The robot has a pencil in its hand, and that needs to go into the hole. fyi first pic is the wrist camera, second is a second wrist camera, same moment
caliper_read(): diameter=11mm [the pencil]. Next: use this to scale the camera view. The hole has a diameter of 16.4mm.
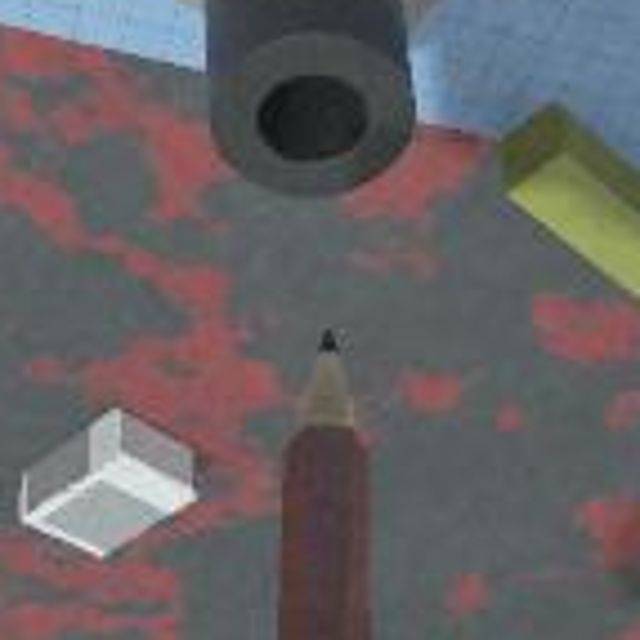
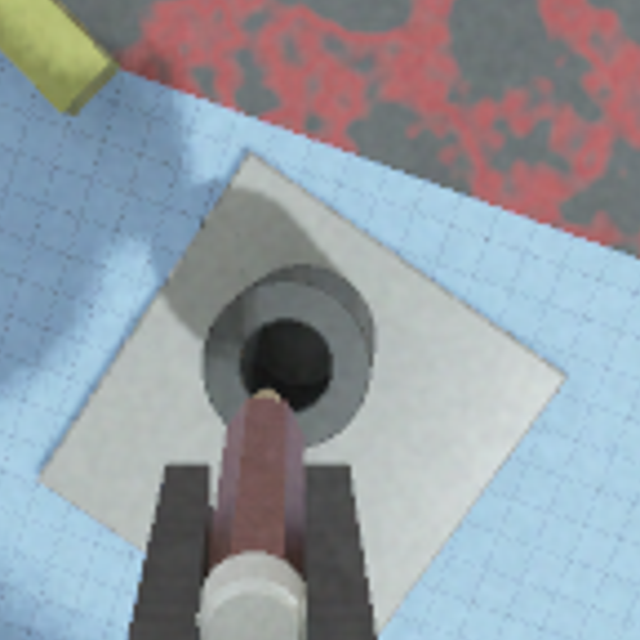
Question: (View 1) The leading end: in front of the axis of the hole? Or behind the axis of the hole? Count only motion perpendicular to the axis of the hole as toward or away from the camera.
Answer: behind
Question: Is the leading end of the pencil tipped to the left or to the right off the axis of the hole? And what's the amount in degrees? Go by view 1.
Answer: 3.8 degrees right
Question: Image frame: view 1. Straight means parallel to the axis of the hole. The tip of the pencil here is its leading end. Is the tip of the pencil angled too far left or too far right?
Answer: Too far right
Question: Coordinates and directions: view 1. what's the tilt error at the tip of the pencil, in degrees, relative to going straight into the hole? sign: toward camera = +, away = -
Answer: -7.4°
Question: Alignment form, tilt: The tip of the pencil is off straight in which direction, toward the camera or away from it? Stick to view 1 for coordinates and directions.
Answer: The tip is off straight by 7.4° away from the camera.
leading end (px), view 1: [328, 332]
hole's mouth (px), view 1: [313, 122]
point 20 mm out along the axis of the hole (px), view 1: [321, 224]
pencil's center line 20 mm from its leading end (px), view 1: [327, 438]
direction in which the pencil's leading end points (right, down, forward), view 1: [0.00, -0.83, 0.55]
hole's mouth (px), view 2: [285, 366]
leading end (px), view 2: [267, 390]
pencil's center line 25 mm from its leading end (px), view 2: [264, 437]
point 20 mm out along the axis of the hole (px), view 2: [276, 381]
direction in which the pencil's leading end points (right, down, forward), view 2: [0.00, -0.35, 0.94]
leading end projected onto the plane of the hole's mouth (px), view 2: [286, 360]
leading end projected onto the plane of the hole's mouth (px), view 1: [312, 128]
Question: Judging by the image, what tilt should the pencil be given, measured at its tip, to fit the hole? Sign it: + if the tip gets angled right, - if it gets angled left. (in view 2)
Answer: 4.0°
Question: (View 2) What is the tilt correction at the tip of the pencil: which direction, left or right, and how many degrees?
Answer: Right, 4.0°
